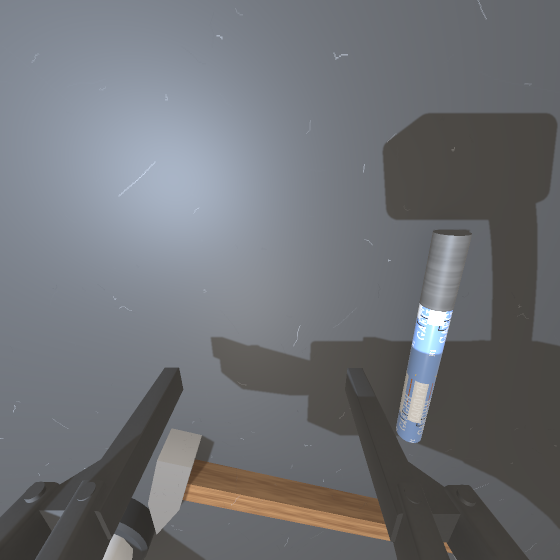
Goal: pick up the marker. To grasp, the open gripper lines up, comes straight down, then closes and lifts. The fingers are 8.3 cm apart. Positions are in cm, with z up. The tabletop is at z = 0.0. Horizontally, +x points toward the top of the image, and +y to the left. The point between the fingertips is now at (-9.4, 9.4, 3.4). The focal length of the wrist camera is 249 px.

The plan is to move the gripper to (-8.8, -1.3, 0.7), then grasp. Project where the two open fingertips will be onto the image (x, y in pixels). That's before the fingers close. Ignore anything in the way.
(376, 339) and (517, 339)

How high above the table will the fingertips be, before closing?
0.7 cm

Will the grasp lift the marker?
Yes.
